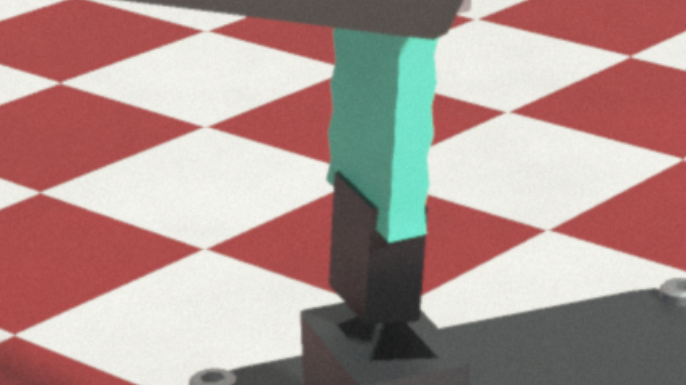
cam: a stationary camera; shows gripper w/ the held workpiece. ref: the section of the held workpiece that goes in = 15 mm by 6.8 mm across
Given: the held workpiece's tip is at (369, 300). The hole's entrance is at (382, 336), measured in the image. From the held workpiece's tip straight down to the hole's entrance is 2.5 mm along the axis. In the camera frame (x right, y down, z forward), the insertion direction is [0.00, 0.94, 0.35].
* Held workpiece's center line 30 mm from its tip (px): (381, 93)
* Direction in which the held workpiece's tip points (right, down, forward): [-0.08, 0.89, 0.44]
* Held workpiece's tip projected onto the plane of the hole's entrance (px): (370, 317)

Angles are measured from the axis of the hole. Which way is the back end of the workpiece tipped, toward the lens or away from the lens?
Toward the lens

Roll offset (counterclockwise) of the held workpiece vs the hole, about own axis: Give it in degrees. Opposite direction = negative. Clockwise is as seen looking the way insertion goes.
7

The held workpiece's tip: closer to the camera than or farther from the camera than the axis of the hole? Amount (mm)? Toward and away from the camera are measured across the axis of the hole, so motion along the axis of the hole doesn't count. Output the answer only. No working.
Farther, 5.7 mm

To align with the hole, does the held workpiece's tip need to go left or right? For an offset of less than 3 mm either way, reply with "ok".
ok

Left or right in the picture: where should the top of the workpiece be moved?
Left
